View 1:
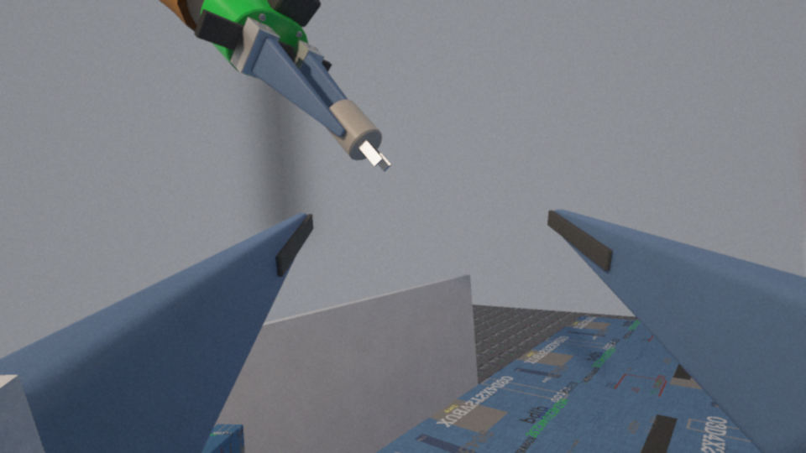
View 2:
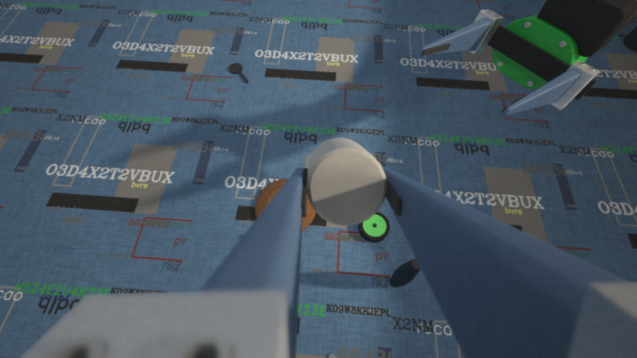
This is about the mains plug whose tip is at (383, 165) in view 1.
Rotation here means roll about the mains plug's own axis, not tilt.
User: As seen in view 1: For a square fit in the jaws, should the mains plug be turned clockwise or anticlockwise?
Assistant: anticlockwise
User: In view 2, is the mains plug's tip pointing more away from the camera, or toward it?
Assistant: away
